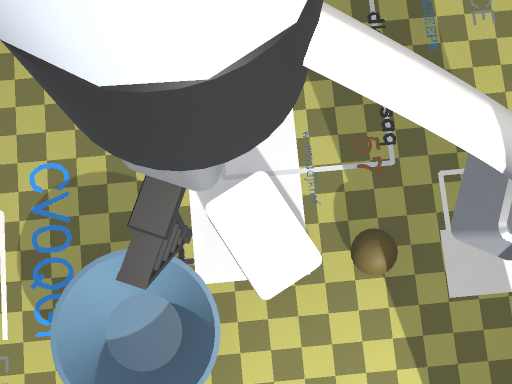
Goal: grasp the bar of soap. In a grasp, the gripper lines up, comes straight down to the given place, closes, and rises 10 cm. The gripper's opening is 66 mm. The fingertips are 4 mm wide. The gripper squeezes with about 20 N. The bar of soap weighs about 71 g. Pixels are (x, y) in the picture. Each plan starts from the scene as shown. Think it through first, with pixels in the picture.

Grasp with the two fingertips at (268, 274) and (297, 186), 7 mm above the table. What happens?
Way in: a finger hits the bar of soap at (271, 280).
Answer: A finger hits the bar of soap on the way in.

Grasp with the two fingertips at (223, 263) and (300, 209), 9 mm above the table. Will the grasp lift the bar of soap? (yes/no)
Way in: clear.
The fingers overlap it by 14 mm from their tips.
Width at the pads: 50 mm
Once gripped, the pads press on it head-on.
Weight: about 71 g
Center of mass: (263, 236), 1 mm horizontally from the middle of where it's gripped
The pads can hold that.
Answer: yes

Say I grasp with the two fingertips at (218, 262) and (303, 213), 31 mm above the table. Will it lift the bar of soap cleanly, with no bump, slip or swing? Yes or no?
Way in: clear.
Between the pads: nothing. They close 9 mm short of it.
Answer: No

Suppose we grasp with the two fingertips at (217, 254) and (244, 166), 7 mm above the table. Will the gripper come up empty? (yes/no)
Way in: clear.
The fingers overlap it by 16 mm from their tips.
They meet a corner or a slope.
That's too steep for friction to hold.
Answer: yes

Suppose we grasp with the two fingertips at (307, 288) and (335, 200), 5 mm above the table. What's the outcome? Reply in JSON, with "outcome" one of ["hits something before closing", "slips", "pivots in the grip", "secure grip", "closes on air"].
Way in: clear.
The fingers overlap it by 17 mm from their tips.
They meet a corner or a slope.
That's too steep for friction to hold.
Answer: {"outcome": "slips"}
